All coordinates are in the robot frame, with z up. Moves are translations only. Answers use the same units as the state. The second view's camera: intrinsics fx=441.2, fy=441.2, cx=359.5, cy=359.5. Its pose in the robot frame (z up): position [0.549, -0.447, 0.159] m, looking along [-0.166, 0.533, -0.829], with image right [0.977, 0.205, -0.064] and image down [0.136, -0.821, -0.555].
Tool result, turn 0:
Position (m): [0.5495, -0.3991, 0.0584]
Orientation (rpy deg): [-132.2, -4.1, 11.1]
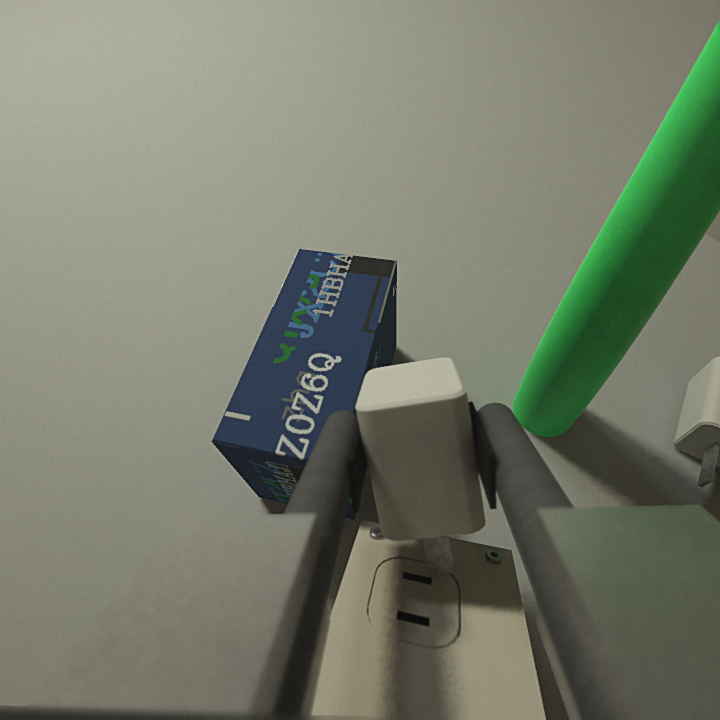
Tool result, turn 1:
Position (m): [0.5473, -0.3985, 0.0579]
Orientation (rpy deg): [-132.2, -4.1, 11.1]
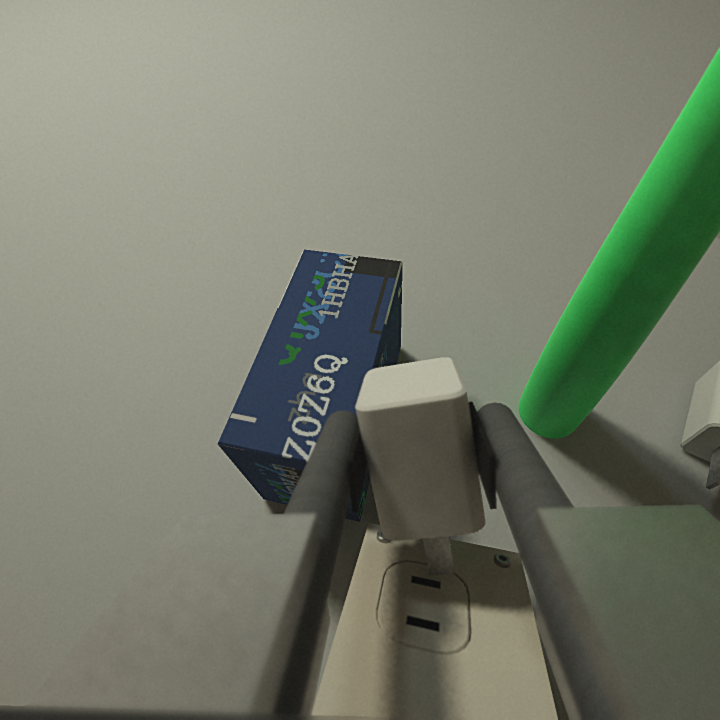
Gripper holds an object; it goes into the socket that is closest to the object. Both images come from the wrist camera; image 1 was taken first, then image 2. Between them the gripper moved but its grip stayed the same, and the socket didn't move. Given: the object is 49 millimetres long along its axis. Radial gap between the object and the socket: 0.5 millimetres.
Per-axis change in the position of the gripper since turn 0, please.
[-0.0022, 0.0006, -0.0005]

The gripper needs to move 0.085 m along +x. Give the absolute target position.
[0.6323, -0.3985, 0.0579]
